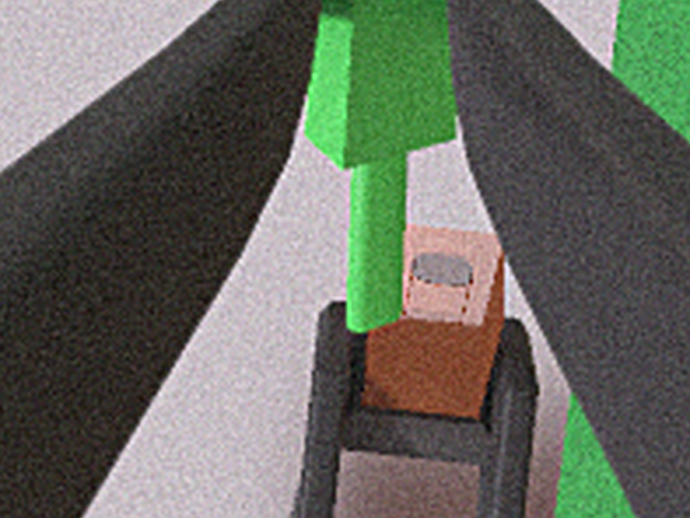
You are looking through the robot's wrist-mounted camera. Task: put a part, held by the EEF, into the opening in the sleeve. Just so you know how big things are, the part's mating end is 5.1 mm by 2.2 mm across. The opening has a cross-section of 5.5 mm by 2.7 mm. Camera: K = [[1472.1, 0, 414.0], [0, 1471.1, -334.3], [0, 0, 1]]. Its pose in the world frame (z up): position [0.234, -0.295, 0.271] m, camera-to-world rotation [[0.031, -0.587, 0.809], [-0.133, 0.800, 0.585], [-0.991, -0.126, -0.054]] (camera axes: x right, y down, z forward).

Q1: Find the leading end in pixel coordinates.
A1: (374, 319)

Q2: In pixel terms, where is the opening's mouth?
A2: (443, 268)

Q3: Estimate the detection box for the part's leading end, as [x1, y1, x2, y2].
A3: [346, 306, 401, 332]

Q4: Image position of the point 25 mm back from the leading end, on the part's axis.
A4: (385, 37)

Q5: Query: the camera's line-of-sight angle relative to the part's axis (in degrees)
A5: 56°

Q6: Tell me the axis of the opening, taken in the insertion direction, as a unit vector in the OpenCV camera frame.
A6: [-0.11, 0.80, 0.59]

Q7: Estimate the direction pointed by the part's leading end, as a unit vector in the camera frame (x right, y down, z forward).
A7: [-0.04, 0.98, 0.17]

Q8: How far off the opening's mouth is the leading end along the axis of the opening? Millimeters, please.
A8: 5.0 mm

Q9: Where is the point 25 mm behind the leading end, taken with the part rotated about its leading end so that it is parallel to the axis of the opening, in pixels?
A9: (406, 135)

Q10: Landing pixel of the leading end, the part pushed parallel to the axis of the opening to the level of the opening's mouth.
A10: (368, 351)

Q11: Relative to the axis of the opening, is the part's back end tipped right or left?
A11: Left

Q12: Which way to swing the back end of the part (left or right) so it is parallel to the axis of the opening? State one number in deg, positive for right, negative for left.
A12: +8

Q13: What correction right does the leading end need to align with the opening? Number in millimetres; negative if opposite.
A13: +5.0

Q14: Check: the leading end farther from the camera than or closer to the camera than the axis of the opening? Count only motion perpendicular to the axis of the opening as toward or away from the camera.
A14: Closer

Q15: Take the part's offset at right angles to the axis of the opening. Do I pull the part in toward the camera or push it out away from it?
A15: Push it out away from the camera, 9.1 mm.

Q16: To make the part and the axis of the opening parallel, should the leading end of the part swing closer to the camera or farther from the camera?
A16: Farther

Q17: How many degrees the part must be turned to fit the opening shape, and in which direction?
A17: 33° clockwise

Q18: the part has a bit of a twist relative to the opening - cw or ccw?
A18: ccw

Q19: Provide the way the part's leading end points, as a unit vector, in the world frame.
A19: [-0.44, 0.89, -0.09]

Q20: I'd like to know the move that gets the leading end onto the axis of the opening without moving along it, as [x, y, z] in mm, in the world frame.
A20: [8.3, -0.1, -6.3]

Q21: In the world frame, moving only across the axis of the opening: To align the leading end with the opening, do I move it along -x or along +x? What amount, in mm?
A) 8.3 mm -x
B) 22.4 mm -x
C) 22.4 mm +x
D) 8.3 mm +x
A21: D

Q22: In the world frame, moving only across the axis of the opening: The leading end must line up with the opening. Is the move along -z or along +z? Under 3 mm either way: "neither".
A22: -z

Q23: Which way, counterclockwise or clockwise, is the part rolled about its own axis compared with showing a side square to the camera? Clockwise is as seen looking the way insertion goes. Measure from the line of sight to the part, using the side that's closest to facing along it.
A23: Counterclockwise
